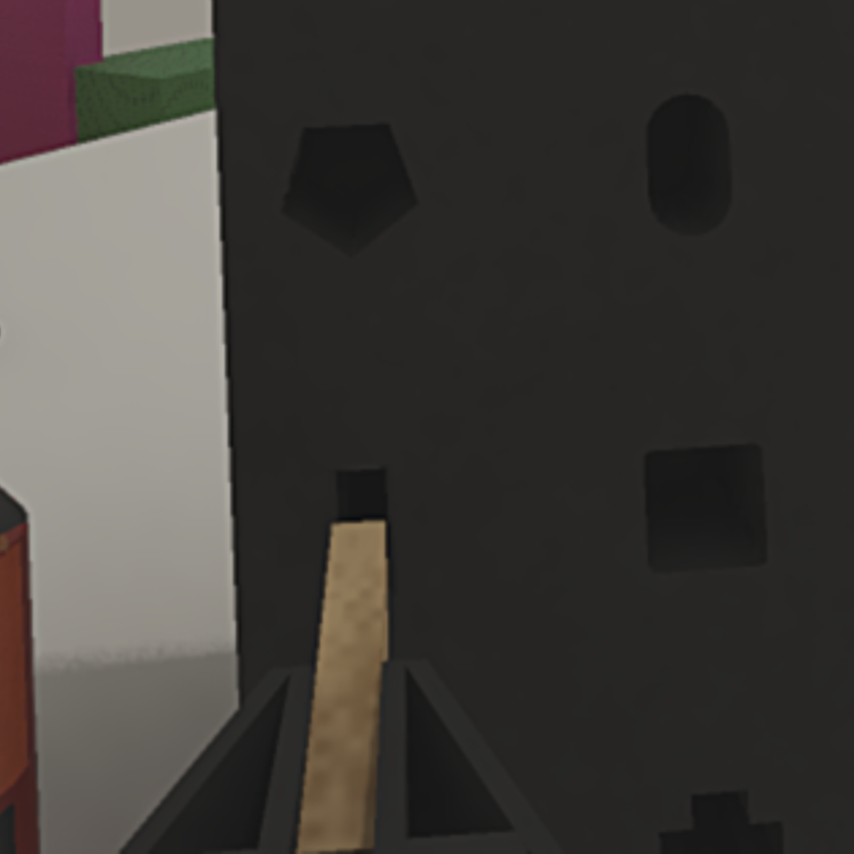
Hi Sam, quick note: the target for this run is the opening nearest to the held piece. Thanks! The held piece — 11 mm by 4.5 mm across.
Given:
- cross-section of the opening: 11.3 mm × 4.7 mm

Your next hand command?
It's lined up and straight, so guide it straight in.
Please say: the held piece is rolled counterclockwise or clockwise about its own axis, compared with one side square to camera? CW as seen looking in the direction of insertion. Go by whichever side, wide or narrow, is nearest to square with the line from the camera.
Counterclockwise
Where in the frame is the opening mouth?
(363, 534)
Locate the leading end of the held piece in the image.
(360, 587)
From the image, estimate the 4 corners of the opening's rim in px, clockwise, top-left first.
(335, 475), (385, 471), (390, 592), (340, 596)
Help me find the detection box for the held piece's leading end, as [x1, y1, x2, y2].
[332, 521, 388, 654]
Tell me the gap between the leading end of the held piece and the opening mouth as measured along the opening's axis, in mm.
7.0 mm
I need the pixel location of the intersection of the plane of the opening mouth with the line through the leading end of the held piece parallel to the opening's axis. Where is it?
(363, 534)
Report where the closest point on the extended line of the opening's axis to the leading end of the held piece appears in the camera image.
(360, 586)
